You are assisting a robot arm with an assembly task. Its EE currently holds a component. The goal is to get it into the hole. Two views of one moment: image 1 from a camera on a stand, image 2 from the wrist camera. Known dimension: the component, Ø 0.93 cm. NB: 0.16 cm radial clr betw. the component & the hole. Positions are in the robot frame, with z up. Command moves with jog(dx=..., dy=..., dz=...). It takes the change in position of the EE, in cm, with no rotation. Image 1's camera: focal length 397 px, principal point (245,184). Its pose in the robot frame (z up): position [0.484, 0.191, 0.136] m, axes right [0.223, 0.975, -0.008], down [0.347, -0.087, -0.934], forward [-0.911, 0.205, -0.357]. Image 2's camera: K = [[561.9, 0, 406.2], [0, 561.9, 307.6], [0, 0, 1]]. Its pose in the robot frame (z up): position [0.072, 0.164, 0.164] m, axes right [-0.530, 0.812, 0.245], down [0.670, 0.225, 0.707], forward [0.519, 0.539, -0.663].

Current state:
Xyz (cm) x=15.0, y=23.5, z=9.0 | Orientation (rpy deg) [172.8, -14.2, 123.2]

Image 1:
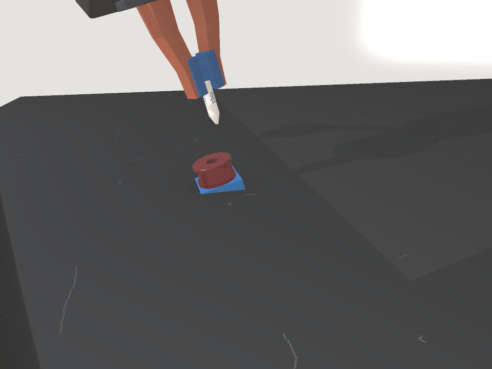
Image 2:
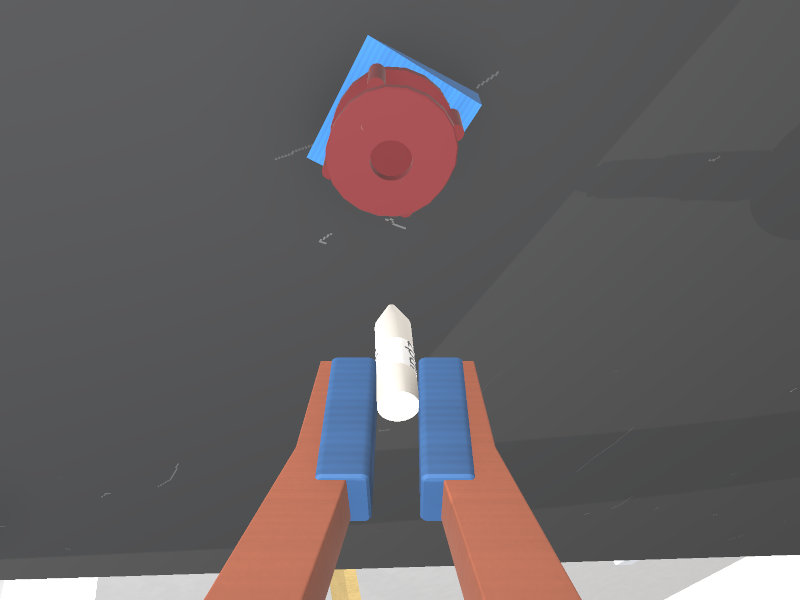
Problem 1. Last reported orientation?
[172.8, -14.2, 123.2]

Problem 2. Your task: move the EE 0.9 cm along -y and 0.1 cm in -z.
jog(dx=0.0, dy=-0.9, dz=-0.1)
